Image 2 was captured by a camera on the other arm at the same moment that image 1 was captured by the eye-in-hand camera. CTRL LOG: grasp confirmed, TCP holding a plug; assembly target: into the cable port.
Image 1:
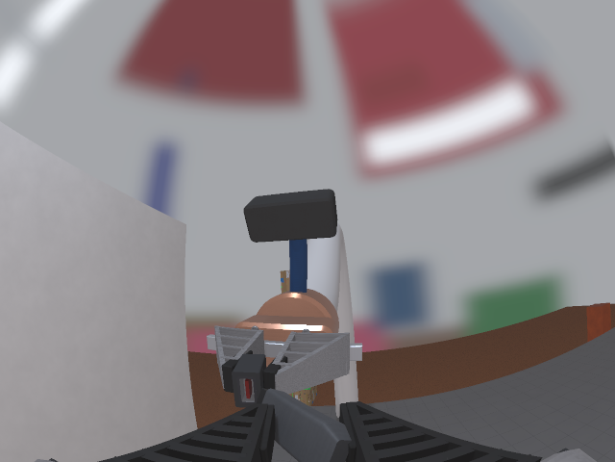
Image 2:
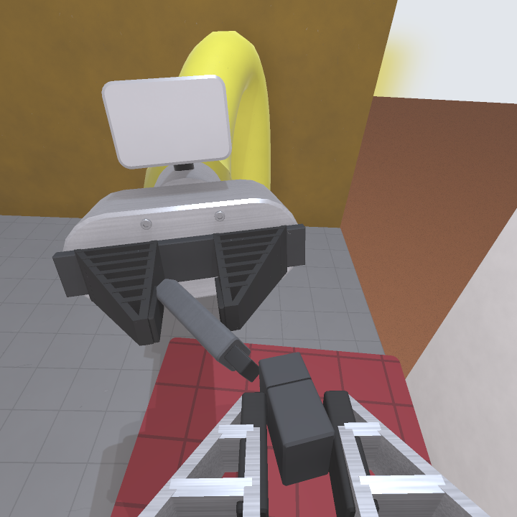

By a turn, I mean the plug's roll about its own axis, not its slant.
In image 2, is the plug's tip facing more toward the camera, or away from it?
Toward
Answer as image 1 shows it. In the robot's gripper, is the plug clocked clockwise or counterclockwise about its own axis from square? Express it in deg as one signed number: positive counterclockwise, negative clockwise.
-24
